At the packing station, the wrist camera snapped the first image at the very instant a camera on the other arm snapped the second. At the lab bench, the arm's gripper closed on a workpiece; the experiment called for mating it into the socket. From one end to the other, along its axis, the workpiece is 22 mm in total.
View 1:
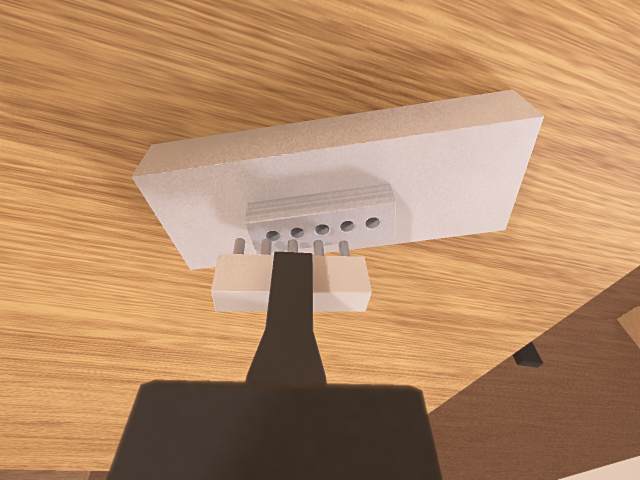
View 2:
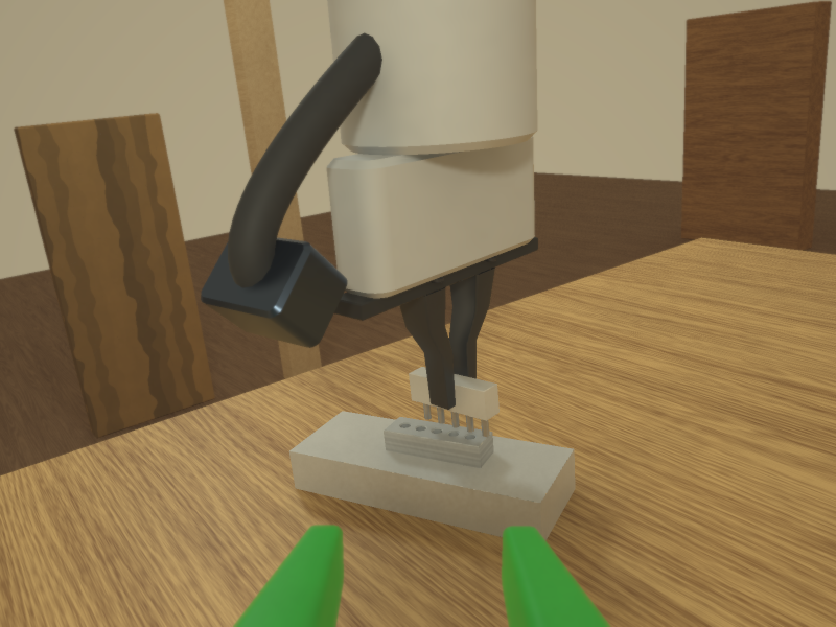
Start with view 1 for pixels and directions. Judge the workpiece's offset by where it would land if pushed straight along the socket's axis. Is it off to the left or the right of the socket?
left
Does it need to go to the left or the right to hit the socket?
right
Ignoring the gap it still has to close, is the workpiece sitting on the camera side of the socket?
No
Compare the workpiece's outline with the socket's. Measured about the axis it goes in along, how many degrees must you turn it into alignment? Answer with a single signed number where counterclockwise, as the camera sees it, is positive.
+13 degrees
